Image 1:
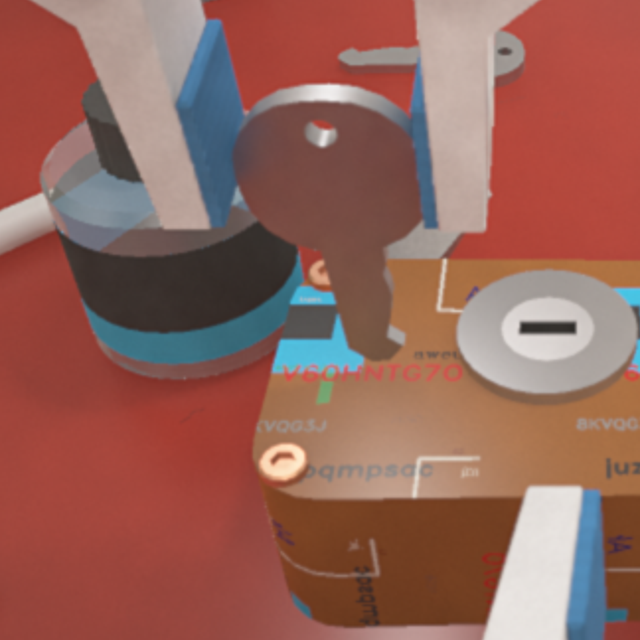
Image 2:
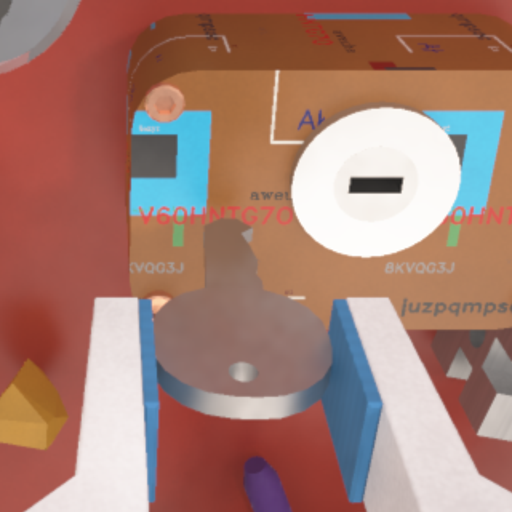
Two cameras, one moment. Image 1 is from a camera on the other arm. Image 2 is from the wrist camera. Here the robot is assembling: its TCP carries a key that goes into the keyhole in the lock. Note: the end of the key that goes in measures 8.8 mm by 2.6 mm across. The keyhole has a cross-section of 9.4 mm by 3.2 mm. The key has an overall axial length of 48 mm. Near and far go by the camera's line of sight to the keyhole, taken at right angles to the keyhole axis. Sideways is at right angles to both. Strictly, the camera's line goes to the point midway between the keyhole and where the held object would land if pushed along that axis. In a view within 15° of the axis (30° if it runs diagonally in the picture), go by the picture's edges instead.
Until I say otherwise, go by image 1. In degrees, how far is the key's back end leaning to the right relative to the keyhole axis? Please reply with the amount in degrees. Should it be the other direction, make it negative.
-4.4
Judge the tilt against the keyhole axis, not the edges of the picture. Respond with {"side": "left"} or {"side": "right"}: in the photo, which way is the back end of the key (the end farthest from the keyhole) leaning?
{"side": "left"}
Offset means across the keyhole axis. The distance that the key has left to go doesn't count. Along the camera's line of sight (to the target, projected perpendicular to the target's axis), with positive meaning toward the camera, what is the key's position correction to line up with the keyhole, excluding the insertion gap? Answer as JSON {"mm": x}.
{"mm": -4.1}
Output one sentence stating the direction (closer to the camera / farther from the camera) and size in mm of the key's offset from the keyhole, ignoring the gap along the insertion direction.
The key is 4.1 mm closer to the camera.
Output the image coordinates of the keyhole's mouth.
x=548, y=328
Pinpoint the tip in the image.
x=381, y=354
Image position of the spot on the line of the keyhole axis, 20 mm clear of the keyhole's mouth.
x=546, y=232
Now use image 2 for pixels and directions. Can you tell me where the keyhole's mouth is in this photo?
x=375, y=185
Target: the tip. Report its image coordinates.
x=228, y=224
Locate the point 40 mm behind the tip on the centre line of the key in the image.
x=241, y=369
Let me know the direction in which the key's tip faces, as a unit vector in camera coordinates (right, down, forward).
[0.08, -0.42, 0.90]
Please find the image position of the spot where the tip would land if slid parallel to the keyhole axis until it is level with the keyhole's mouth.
x=227, y=221
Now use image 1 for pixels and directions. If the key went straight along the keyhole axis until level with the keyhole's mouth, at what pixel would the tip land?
x=382, y=360
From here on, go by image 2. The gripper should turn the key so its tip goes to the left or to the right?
So the tip goes to the left.
